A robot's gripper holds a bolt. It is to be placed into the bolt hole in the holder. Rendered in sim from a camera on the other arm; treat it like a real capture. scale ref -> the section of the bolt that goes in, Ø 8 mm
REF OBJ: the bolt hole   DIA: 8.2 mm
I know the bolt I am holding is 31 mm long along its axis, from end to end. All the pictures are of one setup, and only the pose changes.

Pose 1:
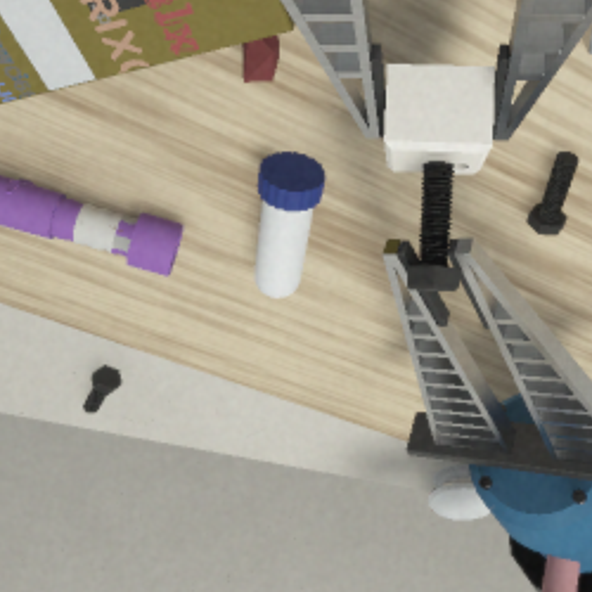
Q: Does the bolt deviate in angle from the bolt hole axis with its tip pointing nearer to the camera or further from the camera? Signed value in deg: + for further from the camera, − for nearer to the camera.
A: 0
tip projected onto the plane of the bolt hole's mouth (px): x=438, y=158
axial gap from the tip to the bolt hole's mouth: 2 mm

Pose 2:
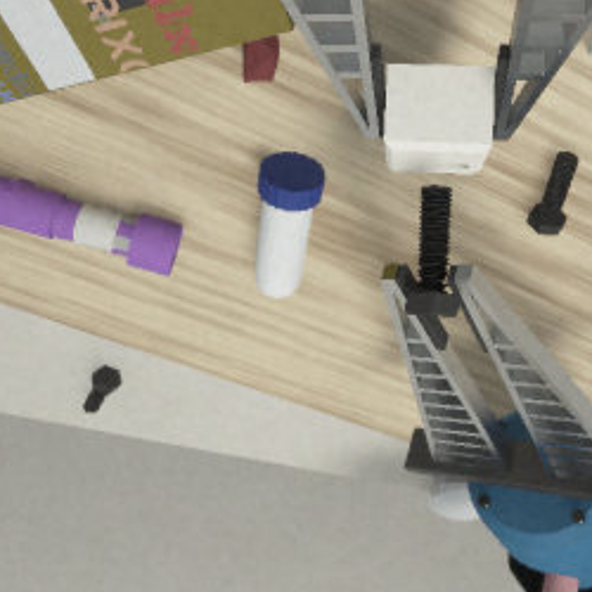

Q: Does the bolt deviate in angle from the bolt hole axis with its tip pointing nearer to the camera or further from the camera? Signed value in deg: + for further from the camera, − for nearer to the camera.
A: 0
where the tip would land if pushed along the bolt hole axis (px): x=438, y=156
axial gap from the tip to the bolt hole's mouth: 8 mm

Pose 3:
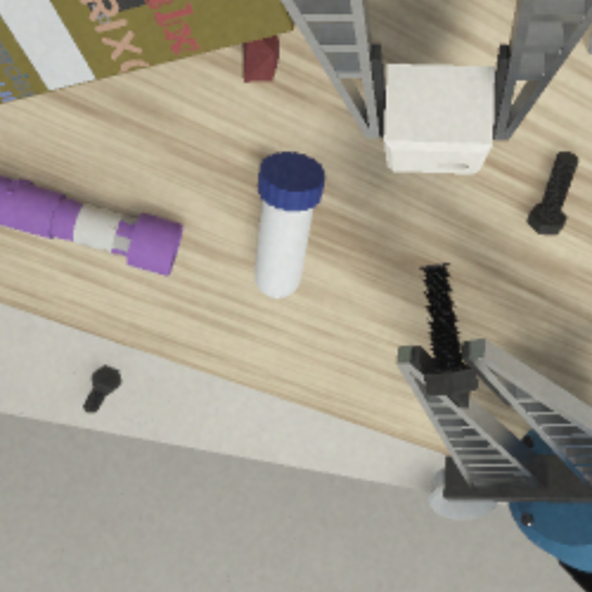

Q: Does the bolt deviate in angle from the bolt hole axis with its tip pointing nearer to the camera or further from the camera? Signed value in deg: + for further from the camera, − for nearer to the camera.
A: -3
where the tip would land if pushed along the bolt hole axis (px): x=439, y=158
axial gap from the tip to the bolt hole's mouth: 26 mm
